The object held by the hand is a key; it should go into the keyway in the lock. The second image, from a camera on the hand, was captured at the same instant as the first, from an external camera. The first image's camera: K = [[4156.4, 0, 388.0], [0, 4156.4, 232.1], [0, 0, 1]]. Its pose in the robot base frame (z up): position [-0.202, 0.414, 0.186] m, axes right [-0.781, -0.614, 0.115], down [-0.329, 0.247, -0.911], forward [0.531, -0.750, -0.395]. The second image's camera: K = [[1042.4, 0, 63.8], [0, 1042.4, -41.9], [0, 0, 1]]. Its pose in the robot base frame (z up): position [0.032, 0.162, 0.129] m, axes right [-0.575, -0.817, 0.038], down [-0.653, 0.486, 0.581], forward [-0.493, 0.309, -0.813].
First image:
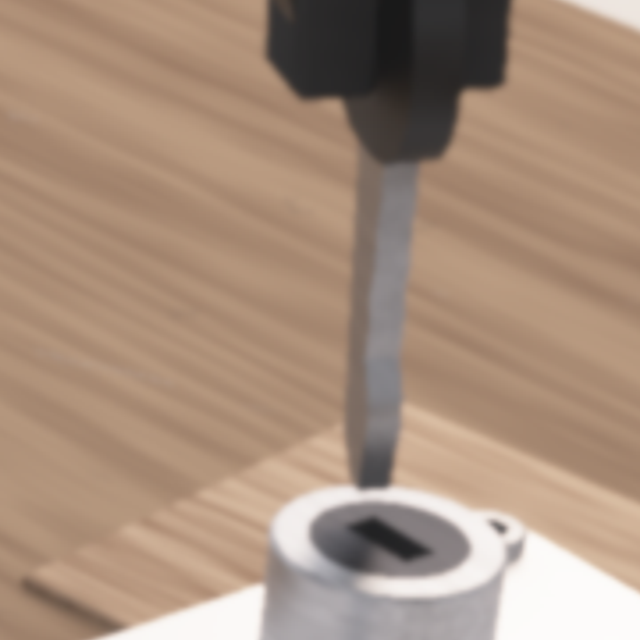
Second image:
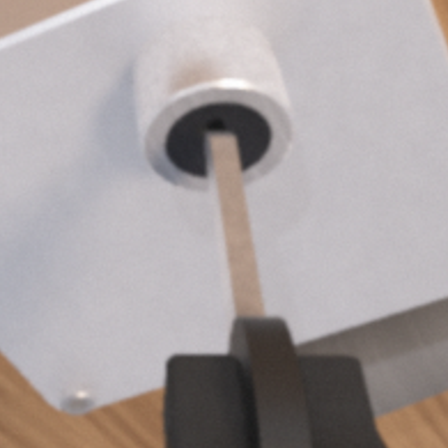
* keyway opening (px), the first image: (389, 539)
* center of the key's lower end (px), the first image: (370, 485)
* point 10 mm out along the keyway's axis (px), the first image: (405, 416)
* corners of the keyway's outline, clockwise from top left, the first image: (343, 526), (374, 515), (436, 553), (405, 563)
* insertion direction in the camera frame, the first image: [-0.12, 0.91, 0.39]
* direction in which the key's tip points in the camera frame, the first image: [-0.05, 0.92, 0.38]
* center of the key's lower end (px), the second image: (217, 138)
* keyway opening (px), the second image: (218, 141)
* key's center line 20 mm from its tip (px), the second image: (240, 288)
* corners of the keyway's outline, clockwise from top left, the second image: (194, 127), (220, 117), (241, 154), (216, 163)
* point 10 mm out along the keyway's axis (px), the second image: (233, 210)
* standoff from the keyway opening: 2.7 mm
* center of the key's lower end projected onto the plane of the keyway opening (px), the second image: (213, 120)
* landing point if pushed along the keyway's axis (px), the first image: (366, 518)
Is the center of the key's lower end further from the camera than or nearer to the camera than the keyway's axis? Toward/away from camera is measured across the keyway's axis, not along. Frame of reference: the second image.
nearer
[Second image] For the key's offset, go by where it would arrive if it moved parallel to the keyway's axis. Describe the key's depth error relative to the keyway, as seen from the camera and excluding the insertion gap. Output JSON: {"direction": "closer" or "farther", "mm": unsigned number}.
{"direction": "closer", "mm": 3.4}
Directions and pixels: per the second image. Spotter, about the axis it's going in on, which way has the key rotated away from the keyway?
Clockwise
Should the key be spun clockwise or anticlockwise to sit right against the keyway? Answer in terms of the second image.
anticlockwise
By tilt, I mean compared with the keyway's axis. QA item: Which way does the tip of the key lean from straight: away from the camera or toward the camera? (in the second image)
The tip leans 3° away from the camera.
